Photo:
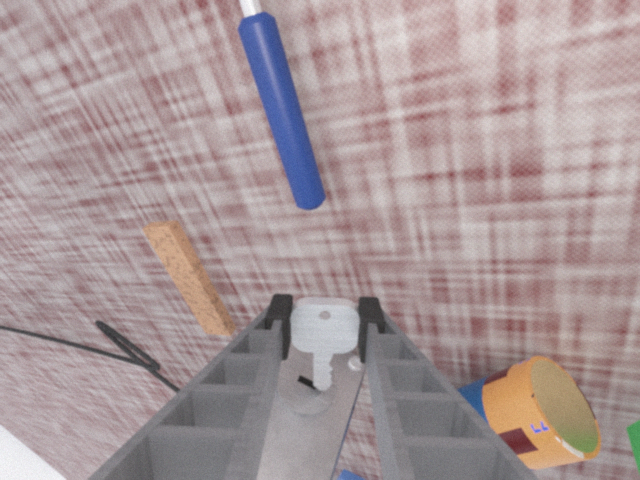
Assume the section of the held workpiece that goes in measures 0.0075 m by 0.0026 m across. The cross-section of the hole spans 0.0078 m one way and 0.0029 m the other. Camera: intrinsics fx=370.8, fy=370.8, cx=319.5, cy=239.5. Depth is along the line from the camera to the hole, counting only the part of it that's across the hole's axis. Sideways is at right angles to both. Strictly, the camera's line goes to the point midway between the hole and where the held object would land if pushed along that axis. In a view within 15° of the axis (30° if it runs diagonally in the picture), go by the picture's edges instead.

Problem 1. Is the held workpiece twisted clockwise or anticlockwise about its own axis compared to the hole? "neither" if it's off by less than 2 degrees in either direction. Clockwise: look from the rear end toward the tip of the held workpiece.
Anticlockwise

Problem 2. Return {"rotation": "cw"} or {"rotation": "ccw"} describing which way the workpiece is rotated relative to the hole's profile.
{"rotation": "ccw"}

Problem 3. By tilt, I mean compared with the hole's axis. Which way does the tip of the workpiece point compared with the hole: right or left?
Right

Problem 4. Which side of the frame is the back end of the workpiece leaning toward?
Left

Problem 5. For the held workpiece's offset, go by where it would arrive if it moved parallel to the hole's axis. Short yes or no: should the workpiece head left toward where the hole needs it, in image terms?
Yes

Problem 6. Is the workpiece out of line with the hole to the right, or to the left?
right

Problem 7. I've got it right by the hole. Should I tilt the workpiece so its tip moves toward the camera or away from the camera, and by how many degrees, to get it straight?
Tip away from the camera, 4°

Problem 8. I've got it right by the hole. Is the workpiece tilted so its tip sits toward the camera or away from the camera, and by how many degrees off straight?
Tip toward the camera, 4°
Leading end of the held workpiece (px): [322, 387]
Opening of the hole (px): [307, 382]
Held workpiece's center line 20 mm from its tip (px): [323, 353]
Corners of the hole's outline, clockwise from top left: [299, 374], [317, 383], [314, 389], [296, 381]
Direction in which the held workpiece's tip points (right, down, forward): [-0.02, 0.84, 0.54]
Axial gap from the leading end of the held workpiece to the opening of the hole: 1.6 mm
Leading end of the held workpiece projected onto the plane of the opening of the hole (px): [321, 389]
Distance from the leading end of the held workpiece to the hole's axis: 6.4 mm
